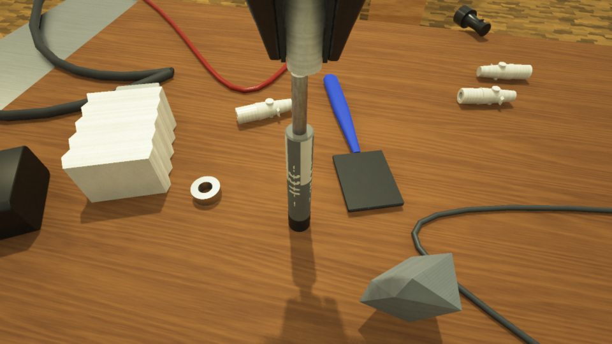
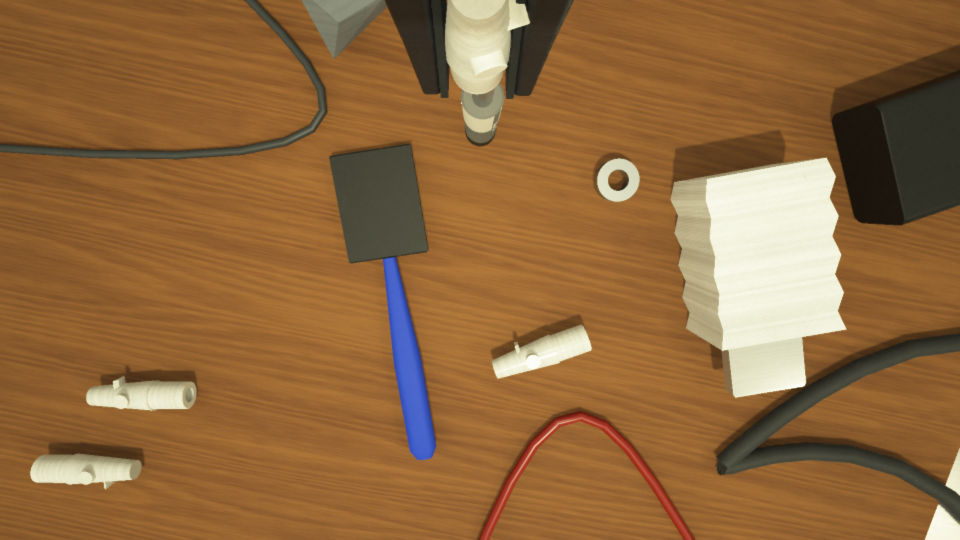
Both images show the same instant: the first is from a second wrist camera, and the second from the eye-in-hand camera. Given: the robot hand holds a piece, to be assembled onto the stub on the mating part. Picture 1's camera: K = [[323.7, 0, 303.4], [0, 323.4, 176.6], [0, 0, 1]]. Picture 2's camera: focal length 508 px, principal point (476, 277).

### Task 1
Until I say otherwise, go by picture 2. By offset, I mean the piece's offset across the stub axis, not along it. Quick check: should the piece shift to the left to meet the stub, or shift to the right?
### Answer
It should shift to the right.

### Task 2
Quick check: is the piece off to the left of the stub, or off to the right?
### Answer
It's off to the left.

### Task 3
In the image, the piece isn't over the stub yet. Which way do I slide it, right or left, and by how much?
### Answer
Right, 1.4 mm
